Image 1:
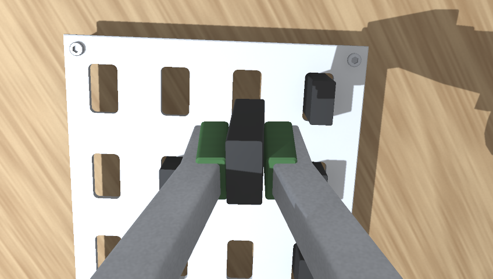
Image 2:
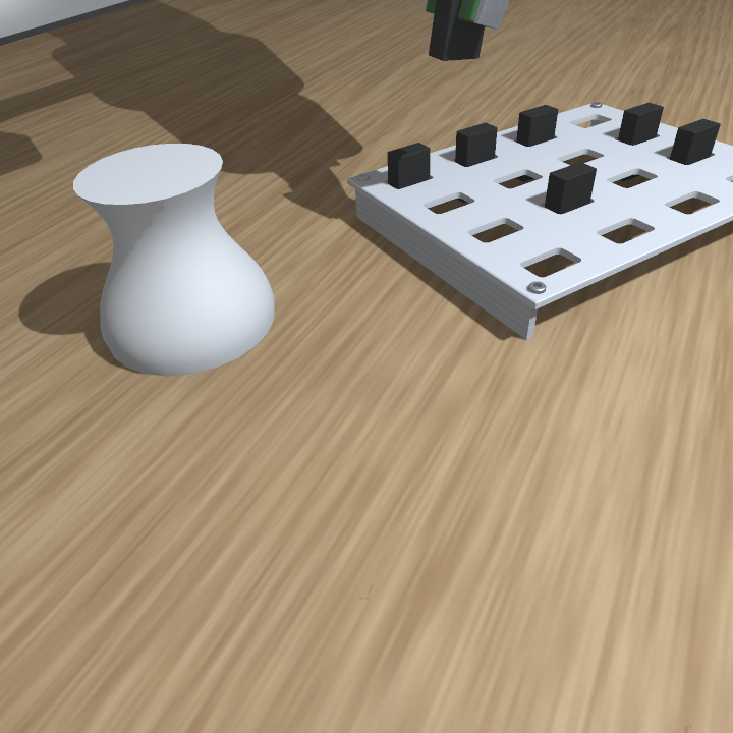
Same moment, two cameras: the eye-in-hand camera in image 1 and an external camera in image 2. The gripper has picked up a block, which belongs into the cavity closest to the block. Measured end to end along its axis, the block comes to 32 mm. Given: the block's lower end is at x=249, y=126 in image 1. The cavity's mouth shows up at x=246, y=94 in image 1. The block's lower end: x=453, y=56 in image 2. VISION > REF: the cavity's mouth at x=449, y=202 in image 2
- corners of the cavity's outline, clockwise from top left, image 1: x=233, y=69, x=262, y=70, x=259, y=119, x=231, y=118
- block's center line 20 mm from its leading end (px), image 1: x=246, y=153
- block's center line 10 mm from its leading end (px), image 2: x=458, y=25
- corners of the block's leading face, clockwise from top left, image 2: x=427, y=55, x=463, y=52, x=479, y=58, x=443, y=61
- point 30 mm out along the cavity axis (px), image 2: x=451, y=130
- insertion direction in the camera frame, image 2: [0.06, 0.76, 0.65]
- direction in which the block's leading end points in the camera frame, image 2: [-0.08, 0.78, 0.62]
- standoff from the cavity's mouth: 0.0559 m
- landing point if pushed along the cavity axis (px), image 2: x=448, y=201
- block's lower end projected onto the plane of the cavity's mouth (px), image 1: x=248, y=95
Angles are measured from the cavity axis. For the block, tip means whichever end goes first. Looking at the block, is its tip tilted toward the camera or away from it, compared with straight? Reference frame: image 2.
toward
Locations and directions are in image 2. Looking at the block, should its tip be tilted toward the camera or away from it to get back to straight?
away
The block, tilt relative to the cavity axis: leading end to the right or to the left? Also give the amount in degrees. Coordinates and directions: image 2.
8° left
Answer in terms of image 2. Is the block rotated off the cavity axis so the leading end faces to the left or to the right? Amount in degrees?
8° left
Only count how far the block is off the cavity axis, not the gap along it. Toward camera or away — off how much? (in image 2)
0.9 mm away from the camera.
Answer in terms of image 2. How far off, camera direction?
0.9 mm too far from the camera.
